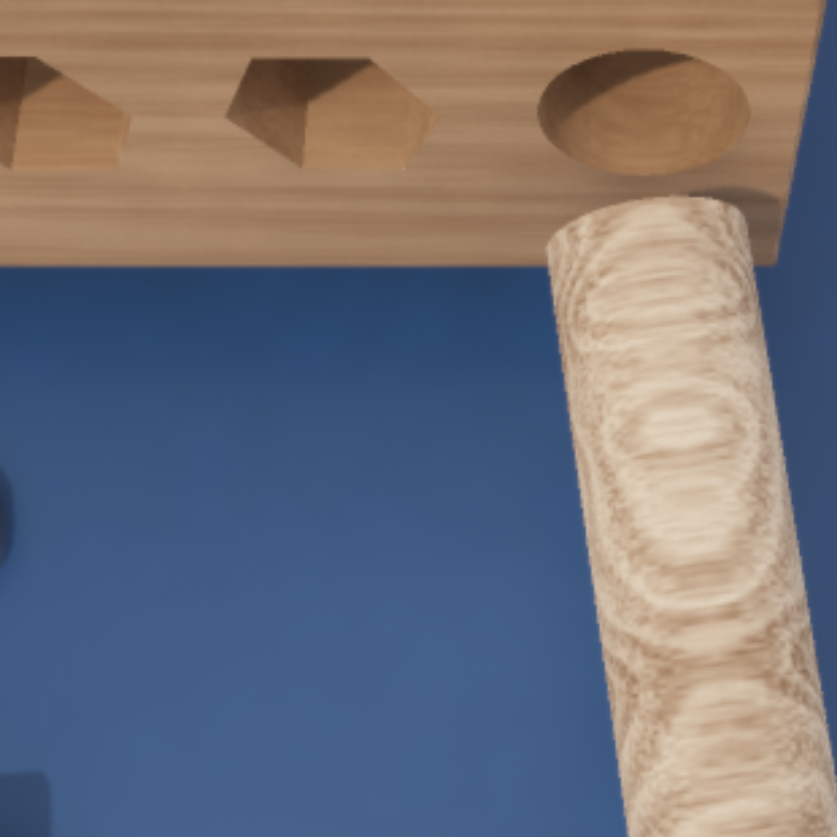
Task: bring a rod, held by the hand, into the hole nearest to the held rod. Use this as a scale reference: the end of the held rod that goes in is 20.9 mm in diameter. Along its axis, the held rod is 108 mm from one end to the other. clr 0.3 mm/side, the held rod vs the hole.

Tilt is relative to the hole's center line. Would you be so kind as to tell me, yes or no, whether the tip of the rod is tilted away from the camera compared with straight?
No
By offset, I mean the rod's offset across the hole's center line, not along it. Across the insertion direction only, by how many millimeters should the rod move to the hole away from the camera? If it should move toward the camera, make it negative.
-6.3 mm
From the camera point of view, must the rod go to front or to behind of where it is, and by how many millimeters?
To front, 6.3 mm
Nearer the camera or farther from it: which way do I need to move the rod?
Nearer the camera.
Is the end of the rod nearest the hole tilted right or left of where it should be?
left
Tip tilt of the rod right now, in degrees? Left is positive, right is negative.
+8°
